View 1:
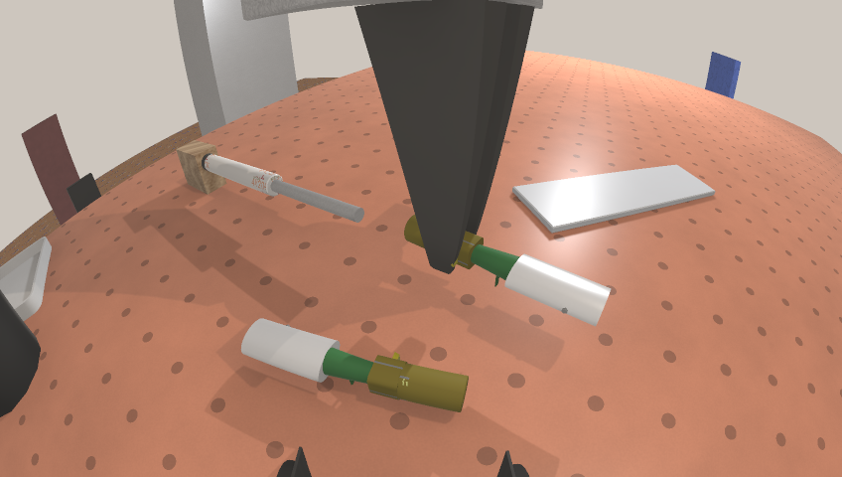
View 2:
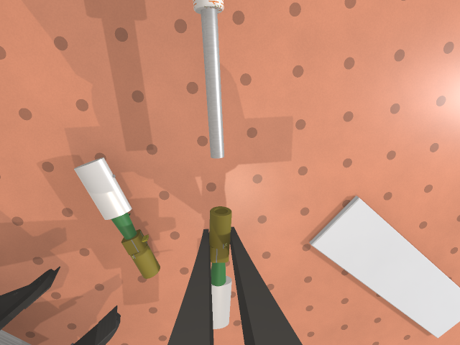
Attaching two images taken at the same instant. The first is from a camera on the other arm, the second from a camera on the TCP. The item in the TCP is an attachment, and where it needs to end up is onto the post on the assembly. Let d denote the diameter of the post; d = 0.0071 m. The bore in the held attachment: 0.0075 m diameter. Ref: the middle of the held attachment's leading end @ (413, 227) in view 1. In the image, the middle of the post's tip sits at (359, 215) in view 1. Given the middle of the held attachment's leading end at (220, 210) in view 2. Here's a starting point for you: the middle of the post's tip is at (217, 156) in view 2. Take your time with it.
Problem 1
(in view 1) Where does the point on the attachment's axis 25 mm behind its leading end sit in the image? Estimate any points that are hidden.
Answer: (464, 248)
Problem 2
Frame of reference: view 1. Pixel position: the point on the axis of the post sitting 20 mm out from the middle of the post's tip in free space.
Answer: (394, 227)
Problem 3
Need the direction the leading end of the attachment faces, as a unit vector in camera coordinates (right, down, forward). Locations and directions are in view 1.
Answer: [-0.79, -0.34, 0.51]
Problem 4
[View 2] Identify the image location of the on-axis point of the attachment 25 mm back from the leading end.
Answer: (219, 249)
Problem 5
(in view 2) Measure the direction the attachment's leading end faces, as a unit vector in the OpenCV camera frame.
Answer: [0.05, -0.95, -0.30]
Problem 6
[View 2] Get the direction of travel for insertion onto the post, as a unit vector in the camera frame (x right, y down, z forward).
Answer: [-0.04, -0.94, -0.33]
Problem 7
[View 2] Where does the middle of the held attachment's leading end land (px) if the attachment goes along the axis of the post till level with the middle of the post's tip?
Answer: (217, 158)
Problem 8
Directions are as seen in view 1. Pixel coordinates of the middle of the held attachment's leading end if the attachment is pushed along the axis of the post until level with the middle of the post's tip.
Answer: (358, 208)
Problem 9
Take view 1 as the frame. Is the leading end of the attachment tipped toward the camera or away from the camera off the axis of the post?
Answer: away
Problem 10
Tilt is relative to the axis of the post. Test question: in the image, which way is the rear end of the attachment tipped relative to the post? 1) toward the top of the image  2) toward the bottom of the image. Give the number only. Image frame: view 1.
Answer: 2
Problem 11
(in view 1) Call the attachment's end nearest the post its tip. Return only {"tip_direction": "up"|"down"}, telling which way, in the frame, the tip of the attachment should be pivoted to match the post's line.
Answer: {"tip_direction": "down"}
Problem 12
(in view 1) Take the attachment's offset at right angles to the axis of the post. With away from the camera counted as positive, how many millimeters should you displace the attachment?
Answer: 2 mm
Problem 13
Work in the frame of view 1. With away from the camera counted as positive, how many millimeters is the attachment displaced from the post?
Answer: -2 mm
